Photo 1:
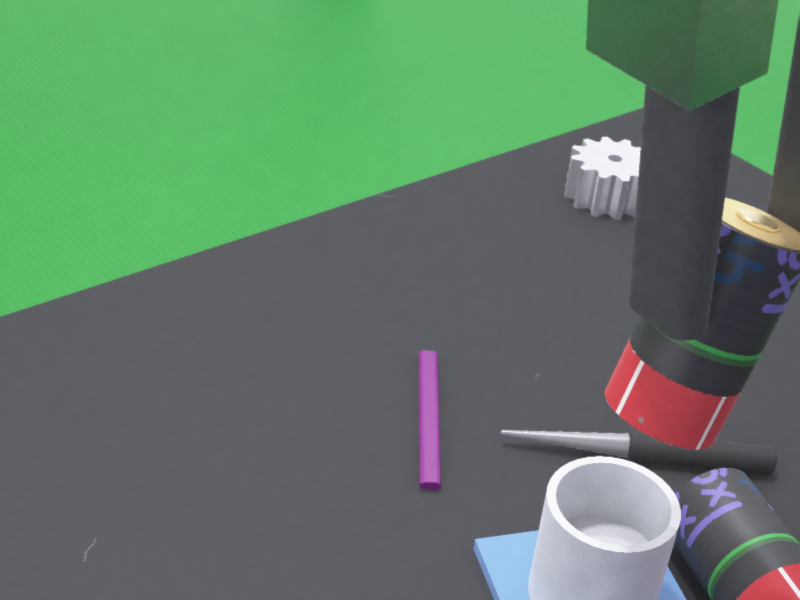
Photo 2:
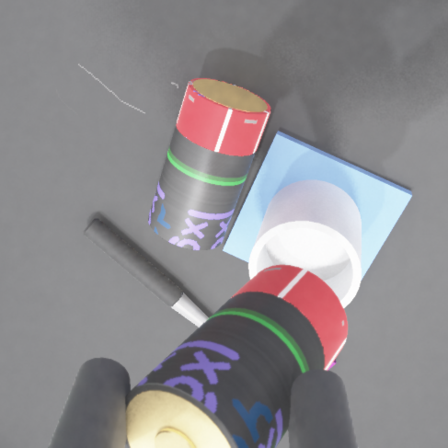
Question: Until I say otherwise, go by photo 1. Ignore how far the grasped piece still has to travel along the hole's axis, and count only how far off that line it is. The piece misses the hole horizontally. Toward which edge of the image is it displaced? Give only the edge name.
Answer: right

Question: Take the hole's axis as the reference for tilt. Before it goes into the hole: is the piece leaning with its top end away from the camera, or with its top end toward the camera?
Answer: away

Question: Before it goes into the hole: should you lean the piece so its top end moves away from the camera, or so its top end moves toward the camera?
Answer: toward

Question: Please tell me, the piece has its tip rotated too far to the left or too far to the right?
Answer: Too far to the left.

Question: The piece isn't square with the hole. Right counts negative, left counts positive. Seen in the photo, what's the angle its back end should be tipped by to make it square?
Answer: 11°

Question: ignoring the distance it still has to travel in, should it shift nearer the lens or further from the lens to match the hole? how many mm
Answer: further from the lens, 5 mm

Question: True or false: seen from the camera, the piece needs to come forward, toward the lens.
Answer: False

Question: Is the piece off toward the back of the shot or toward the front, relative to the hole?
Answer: Toward the front
